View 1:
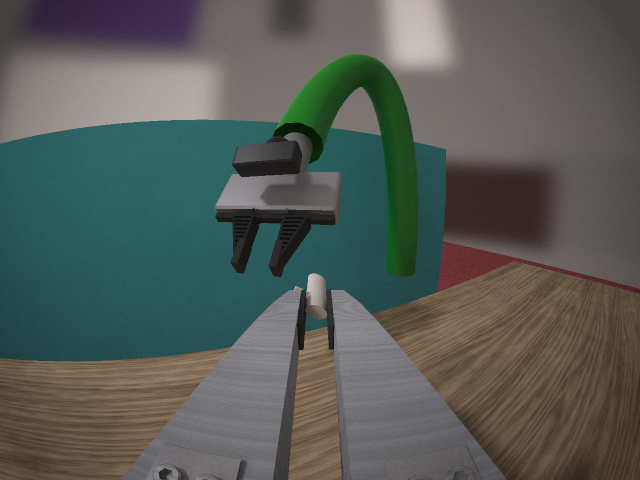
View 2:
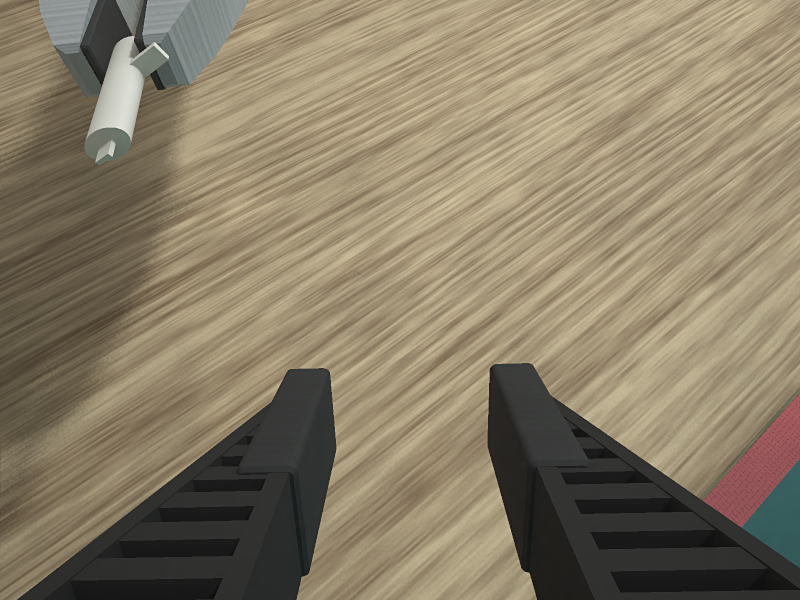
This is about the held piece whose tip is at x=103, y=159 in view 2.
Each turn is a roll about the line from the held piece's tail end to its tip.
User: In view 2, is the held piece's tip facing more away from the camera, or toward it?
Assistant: toward
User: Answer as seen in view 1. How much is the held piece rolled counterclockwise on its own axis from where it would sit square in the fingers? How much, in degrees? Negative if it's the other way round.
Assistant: -27
